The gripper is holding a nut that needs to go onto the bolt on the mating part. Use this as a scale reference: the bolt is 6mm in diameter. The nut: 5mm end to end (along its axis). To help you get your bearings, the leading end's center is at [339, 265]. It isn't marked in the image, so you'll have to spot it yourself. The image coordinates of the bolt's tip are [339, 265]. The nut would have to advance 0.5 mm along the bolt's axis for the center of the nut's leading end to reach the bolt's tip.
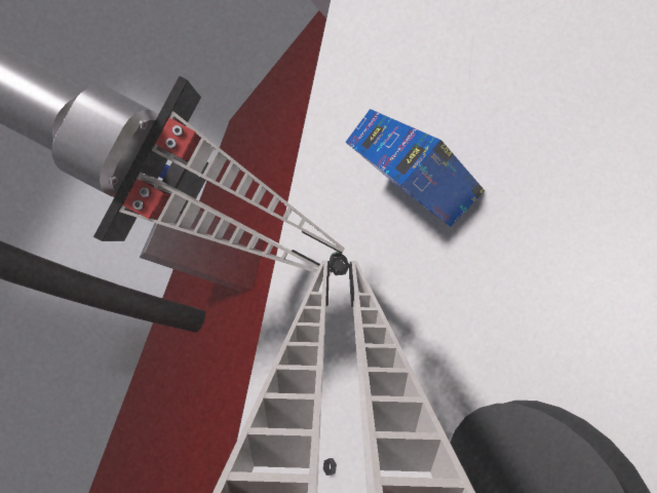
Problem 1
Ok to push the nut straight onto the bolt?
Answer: Yes. It's lined up and straight, so push it straight on.
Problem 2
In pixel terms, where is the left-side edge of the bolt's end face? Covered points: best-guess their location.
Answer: [333, 265]
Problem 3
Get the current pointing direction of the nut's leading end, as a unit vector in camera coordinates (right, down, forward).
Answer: [0.01, 0.01, 1.00]
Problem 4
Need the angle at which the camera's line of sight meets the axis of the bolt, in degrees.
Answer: 3 degrees
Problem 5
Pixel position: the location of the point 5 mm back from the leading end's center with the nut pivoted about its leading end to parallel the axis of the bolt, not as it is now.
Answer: [339, 266]
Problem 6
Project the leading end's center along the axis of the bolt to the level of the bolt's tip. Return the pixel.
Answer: [339, 265]
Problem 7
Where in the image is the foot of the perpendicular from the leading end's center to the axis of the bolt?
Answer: [339, 265]
